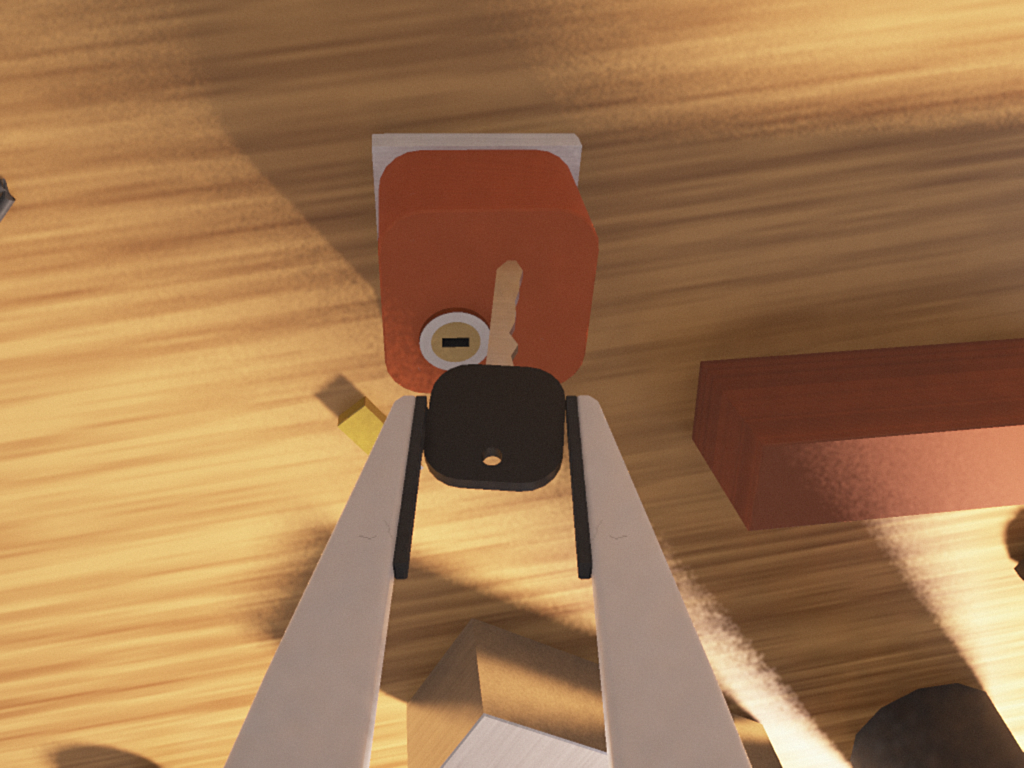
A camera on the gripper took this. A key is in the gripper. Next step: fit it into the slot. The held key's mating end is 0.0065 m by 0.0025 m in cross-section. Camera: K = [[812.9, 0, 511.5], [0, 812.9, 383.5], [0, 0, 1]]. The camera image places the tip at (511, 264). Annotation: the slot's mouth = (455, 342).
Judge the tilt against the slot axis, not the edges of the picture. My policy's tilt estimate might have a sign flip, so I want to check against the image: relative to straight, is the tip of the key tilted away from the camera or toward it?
The tip is tilted toward the camera.

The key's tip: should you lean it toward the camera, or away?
away

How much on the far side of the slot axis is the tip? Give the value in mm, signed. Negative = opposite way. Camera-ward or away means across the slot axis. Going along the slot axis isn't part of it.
-21.1

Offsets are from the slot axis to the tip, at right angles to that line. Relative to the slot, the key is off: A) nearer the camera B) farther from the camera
A
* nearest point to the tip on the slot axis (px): (456, 347)
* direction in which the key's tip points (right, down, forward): [0.07, -0.81, 0.58]
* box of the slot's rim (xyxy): [442, 337, 469, 347]
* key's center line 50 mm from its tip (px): (493, 448)

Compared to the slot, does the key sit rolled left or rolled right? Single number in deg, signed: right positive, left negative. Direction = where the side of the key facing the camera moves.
-4
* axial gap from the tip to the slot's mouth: 2.3 mm

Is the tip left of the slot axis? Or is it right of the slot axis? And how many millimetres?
right, 16.5 mm

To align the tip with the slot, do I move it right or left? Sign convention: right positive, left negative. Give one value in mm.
-16.5
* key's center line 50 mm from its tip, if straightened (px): (545, 403)
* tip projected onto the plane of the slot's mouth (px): (510, 259)
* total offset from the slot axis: 26.8 mm
